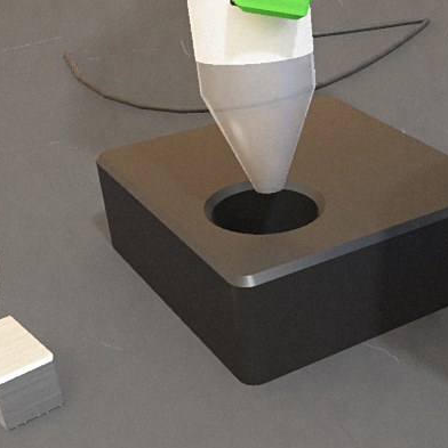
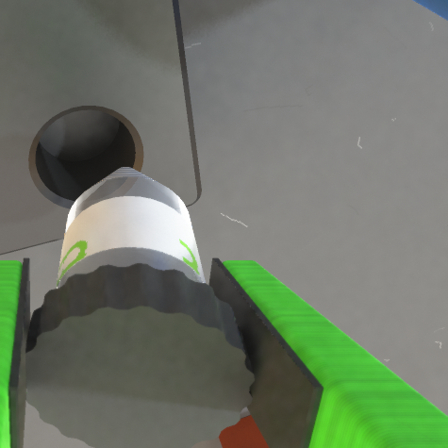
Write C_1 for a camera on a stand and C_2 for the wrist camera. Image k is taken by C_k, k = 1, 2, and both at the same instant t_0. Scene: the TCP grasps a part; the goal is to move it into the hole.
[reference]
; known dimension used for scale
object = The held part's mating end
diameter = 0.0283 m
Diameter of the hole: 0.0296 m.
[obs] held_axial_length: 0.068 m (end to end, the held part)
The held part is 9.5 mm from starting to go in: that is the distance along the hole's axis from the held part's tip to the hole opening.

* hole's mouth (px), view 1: (264, 205)
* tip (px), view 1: (269, 188)
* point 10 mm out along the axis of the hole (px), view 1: (262, 171)
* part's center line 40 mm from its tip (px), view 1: (251, 26)
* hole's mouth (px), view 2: (86, 161)
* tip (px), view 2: (125, 178)
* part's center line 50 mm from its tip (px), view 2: (129, 305)
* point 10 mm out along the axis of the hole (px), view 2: (89, 177)
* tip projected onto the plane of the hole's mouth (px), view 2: (119, 162)
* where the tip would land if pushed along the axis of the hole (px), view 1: (271, 221)
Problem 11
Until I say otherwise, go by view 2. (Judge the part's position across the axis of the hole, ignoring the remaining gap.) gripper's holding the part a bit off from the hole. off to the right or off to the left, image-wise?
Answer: to the right
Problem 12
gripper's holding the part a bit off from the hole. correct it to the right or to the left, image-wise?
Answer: to the left
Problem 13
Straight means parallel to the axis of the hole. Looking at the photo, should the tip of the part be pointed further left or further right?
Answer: It should be pointed further left.
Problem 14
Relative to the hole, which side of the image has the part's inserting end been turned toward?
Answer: Right
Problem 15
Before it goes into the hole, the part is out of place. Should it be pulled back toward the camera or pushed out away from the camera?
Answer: Pulled back
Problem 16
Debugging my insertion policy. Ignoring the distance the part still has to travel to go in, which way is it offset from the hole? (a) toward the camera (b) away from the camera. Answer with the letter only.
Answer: b
